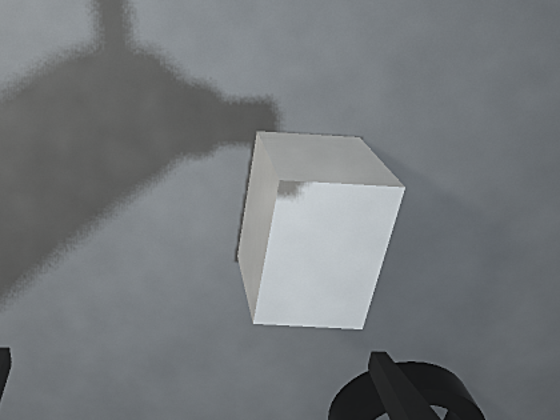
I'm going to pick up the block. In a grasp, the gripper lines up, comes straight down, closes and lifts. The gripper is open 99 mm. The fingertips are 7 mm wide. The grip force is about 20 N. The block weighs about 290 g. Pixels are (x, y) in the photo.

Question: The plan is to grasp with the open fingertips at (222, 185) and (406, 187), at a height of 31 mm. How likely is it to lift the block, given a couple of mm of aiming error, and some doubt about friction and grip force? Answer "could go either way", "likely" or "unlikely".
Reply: likely
